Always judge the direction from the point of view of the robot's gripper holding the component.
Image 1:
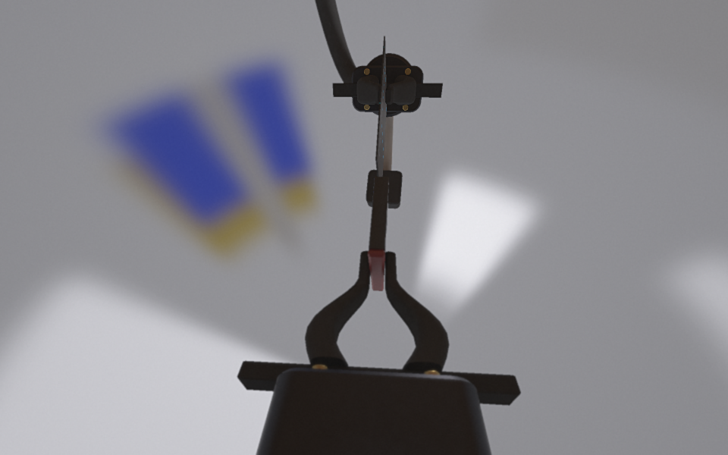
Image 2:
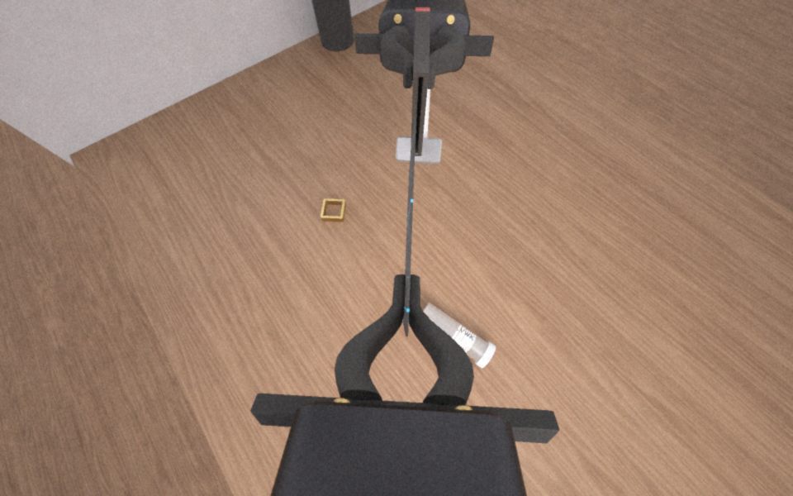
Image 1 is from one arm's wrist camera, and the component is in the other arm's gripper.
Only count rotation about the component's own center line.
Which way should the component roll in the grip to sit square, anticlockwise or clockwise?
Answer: anticlockwise
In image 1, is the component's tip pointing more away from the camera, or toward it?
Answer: toward
